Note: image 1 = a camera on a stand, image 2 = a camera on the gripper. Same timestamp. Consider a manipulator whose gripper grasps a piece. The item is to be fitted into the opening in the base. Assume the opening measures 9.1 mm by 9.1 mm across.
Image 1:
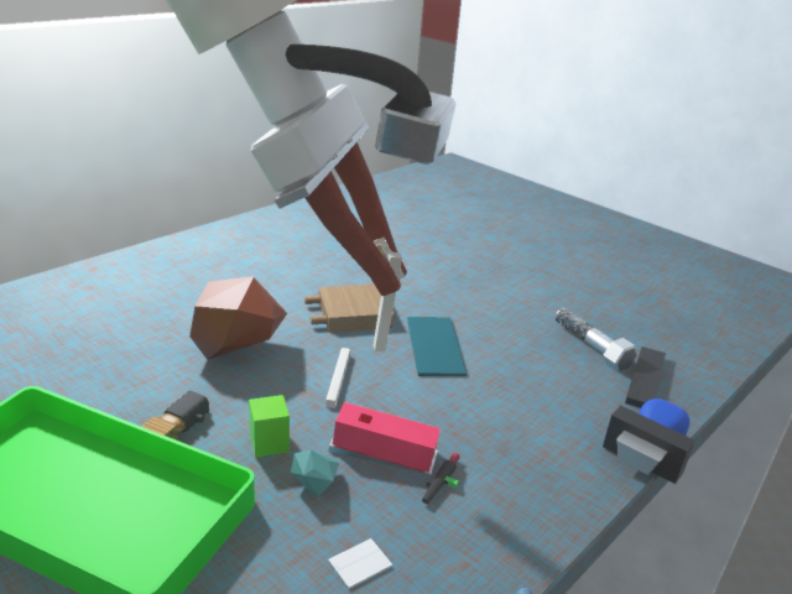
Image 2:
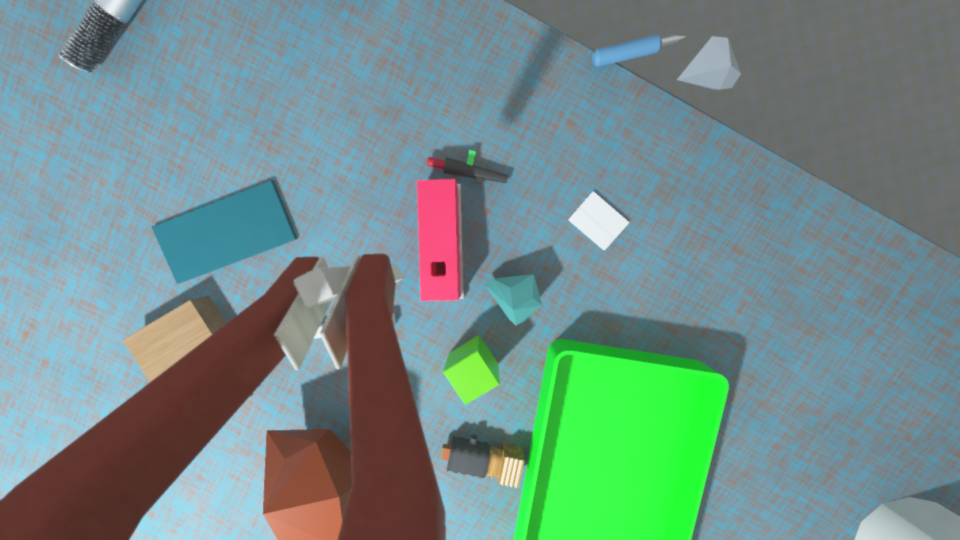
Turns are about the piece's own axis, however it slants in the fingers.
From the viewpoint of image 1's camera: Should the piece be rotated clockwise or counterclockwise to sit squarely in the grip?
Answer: Clockwise
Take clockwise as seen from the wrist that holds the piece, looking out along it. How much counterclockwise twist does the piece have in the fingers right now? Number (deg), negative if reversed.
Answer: 24.1
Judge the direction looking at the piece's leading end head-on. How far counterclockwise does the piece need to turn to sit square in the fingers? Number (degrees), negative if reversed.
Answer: 24.1
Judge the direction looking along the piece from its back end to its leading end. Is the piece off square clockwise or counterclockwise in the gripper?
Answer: Counterclockwise
